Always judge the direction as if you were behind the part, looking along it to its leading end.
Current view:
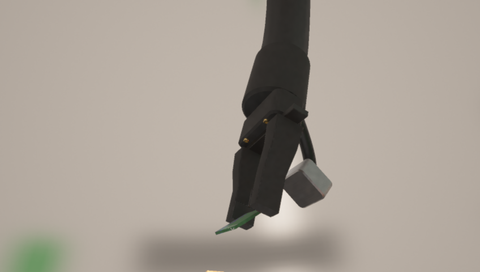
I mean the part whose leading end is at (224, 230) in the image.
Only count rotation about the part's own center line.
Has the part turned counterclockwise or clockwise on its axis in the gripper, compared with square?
counterclockwise

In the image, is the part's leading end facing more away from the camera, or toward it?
toward
